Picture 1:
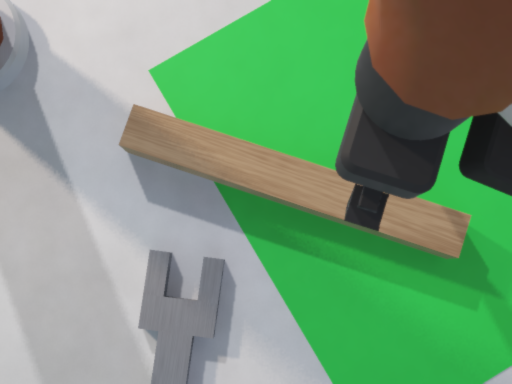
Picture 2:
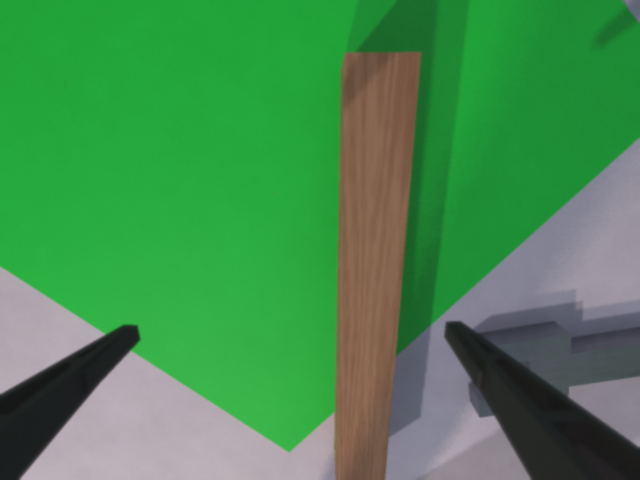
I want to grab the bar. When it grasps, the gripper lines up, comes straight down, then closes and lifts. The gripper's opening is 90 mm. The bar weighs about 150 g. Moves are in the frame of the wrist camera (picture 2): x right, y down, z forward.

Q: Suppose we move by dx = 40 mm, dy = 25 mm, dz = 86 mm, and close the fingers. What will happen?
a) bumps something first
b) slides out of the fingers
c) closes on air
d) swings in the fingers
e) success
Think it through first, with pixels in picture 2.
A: Open fingertips: (295, 330) and (453, 328)
Their height above the table: 21 mm
Way in: clear.
The fingers overlap it by 9 mm from their tips.
Width at the pads: 30 mm
Once gripped, the pads press on it head-on.
Weight: about 150 g
Center of mass: (365, 306), 12 mm horizontally from the middle of where it's gripped
The pads can hold that.
Answer: e

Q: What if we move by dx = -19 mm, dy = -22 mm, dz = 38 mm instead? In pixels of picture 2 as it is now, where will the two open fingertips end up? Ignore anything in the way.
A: (147, 253) and (361, 250)

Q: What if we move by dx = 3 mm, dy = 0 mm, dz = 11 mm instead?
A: (169, 321) and (440, 319)

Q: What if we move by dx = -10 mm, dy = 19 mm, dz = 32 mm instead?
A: (162, 355) and (387, 352)

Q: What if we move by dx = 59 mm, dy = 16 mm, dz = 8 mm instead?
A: (338, 375) and (620, 372)
